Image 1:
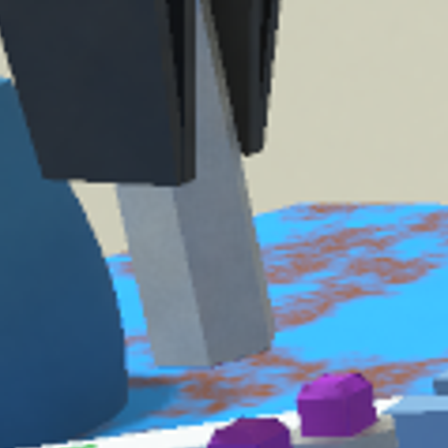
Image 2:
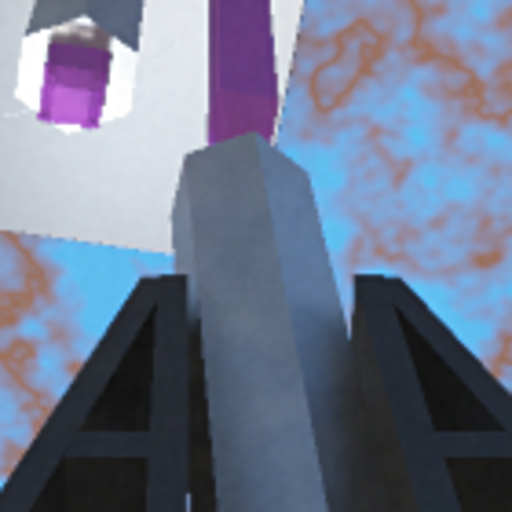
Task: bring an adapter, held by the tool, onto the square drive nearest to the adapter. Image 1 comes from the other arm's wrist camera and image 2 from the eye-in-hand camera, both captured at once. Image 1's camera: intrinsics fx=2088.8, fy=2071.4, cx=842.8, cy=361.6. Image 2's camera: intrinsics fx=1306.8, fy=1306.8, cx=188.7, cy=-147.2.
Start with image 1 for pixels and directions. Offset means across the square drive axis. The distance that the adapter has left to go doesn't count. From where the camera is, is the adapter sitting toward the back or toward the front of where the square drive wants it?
back
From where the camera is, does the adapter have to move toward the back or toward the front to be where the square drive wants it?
front
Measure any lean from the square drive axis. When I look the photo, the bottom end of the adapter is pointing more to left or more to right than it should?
right
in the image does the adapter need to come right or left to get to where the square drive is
right
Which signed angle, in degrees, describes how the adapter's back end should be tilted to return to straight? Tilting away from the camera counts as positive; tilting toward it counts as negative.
+4°
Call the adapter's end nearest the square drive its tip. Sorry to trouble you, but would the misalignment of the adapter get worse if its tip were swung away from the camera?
Yes
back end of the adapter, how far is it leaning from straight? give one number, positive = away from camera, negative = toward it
-4°
